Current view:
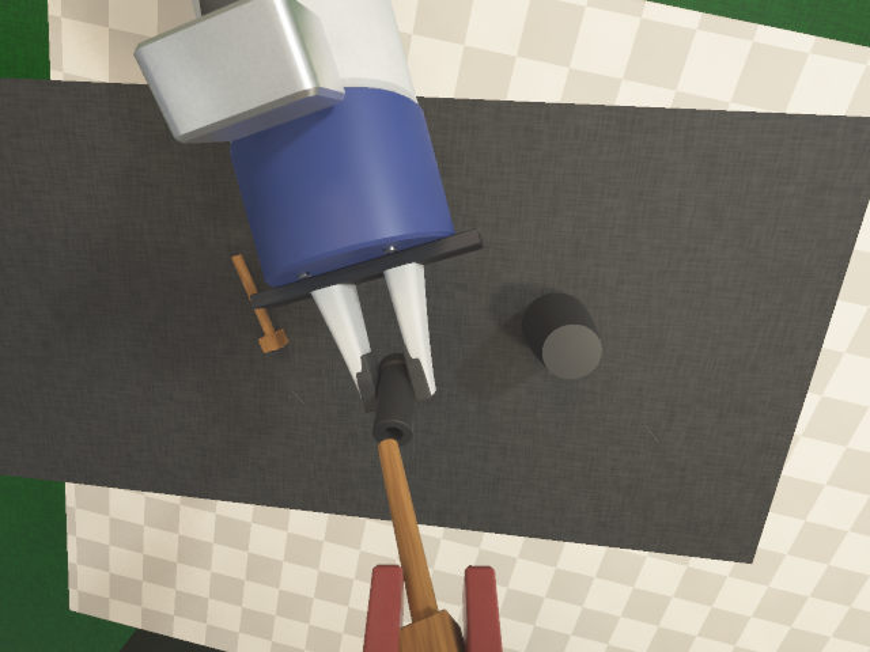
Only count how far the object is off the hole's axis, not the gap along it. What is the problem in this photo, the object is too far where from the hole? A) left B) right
A
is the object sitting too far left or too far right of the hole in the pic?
too far left
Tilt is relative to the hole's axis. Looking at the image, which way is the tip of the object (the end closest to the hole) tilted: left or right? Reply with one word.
left
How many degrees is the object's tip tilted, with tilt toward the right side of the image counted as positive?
-15°
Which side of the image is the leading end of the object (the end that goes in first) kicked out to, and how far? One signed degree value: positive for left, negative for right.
15°
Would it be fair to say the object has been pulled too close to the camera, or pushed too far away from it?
pulled
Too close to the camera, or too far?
Too close.
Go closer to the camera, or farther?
Farther.
